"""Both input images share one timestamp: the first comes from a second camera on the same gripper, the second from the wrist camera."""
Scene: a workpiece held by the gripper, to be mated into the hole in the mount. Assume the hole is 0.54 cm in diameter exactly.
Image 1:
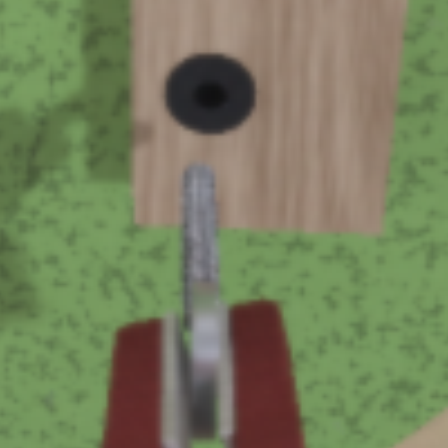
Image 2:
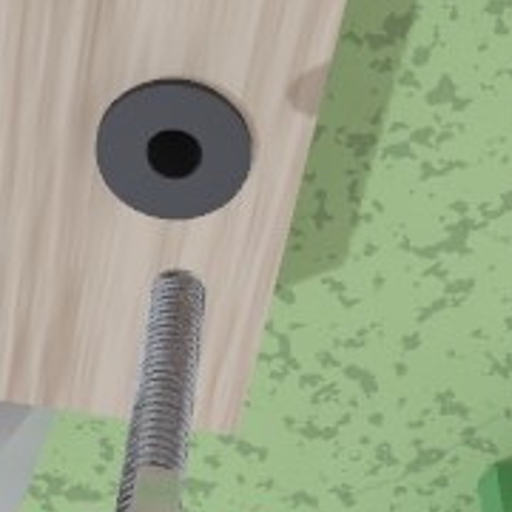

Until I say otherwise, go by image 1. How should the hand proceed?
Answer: Tilt the workpiece's tail end 3 degrees left, pivoting on its leading end. Move the workpiece 1.2 mm right. Then slide it straight in.
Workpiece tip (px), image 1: [198, 175]
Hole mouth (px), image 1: [210, 96]
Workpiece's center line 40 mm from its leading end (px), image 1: [203, 375]
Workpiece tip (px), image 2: [179, 289]
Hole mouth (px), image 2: [173, 154]
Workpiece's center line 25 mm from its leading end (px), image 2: [152, 478]
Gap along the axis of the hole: 21.9 mm
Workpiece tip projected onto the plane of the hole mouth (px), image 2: [185, 158]
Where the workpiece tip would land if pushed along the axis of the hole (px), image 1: [203, 95]
